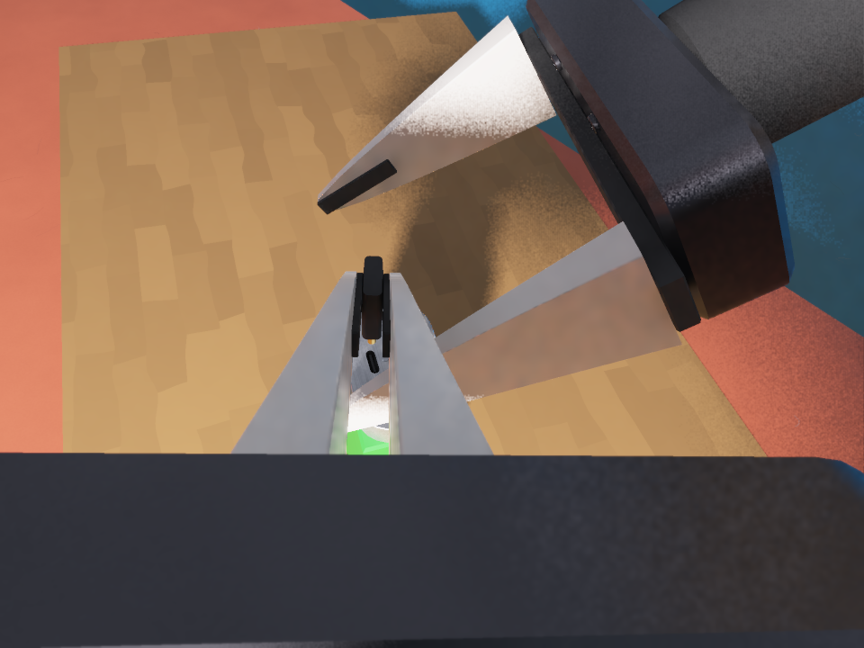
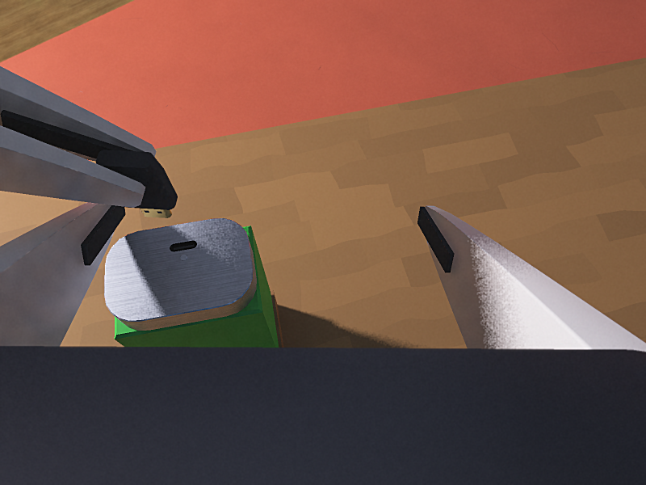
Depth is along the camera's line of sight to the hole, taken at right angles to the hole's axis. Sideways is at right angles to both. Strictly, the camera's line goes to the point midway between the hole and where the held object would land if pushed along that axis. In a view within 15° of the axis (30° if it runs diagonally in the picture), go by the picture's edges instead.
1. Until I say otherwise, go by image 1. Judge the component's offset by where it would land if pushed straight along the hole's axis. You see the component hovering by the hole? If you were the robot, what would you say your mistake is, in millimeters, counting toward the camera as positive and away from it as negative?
+2.3 mm
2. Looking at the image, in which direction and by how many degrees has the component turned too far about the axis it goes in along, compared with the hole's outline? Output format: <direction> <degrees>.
clockwise 15
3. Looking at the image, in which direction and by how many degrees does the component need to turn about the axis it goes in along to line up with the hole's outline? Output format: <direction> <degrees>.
counterclockwise 15
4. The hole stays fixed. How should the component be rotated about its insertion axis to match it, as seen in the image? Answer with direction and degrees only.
counterclockwise 15 degrees
